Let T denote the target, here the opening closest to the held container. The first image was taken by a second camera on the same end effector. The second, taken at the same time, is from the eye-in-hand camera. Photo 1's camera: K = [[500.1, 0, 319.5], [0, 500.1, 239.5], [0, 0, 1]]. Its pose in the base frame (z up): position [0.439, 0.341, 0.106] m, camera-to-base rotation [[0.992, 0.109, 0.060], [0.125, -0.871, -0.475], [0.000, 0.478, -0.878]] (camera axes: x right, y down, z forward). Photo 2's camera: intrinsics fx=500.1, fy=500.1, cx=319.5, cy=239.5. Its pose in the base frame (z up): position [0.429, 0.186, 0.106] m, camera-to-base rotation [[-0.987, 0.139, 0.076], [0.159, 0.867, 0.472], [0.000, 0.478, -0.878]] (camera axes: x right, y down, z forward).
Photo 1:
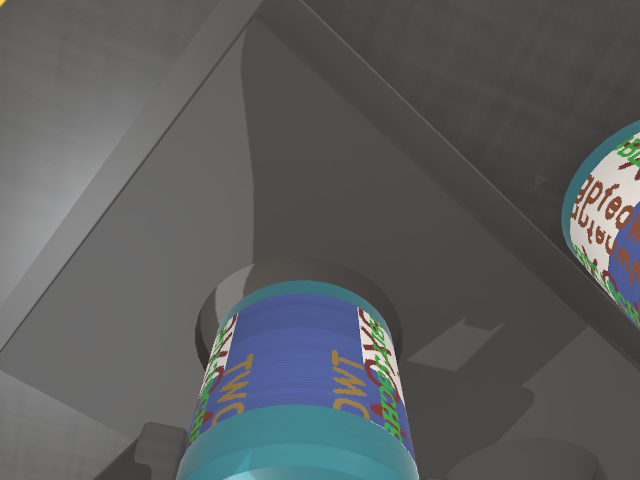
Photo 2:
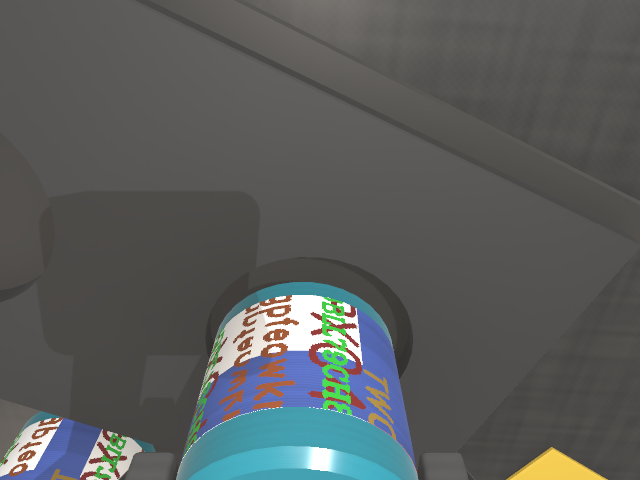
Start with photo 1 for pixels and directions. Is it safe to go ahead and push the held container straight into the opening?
Yes. It's lined up and straight, so guide it straight in.
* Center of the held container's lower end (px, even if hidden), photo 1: (304, 349)
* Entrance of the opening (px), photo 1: (299, 345)
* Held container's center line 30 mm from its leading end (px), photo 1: (299, 460)
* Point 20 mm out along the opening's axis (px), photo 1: (295, 411)
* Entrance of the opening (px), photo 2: (309, 346)
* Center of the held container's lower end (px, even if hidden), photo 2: (303, 350)
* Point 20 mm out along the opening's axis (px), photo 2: (307, 412)
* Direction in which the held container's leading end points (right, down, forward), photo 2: [0.00, -0.48, 0.88]
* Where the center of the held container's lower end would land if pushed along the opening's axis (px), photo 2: (304, 347)
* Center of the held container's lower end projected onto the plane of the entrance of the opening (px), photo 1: (304, 345)
